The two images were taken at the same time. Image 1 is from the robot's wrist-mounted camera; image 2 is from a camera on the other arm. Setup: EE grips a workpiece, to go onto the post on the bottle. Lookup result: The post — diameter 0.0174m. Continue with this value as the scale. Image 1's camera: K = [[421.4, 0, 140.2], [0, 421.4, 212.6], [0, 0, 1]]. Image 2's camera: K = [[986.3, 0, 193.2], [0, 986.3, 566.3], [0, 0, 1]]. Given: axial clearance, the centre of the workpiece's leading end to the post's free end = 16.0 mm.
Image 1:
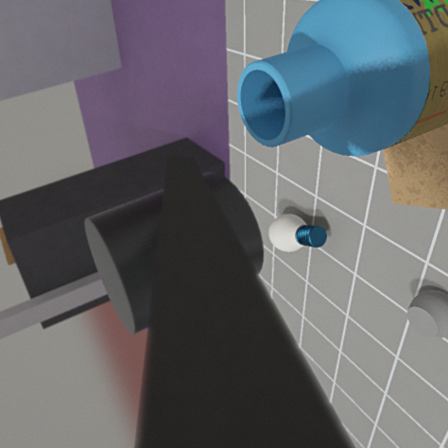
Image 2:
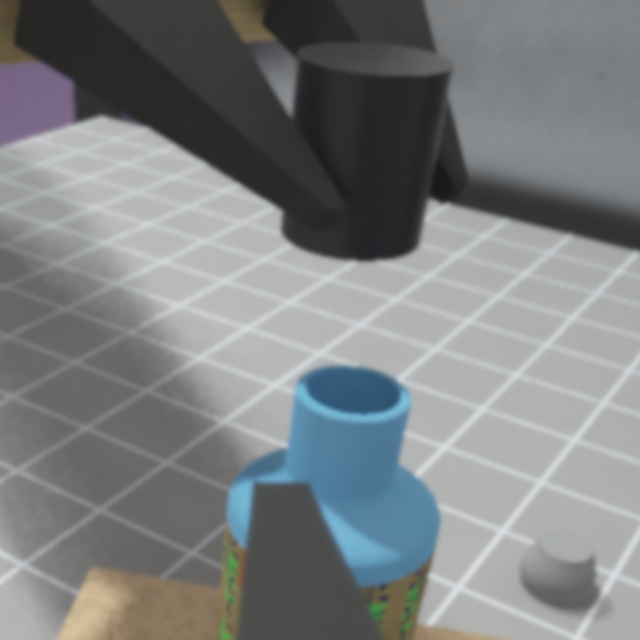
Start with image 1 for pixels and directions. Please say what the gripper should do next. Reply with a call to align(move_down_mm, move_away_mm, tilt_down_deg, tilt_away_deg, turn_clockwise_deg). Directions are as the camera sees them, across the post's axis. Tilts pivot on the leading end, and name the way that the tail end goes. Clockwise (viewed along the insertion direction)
align(-19.6, 0.8, -1, 0, 0)
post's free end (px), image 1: (261,105)
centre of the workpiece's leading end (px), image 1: (228,225)
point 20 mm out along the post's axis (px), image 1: (173,135)
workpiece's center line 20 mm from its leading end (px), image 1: (133,265)
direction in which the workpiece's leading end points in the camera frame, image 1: [0.90, -0.35, 0.27]
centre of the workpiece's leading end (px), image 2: (349,236)
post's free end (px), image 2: (353,390)
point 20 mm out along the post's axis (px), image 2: (375,260)
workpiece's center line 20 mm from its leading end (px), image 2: (369,96)
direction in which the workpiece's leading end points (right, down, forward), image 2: [-0.04, 0.79, 0.62]
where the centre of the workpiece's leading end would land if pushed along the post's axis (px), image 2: (335,332)
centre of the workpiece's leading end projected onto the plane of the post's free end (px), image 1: (296,197)
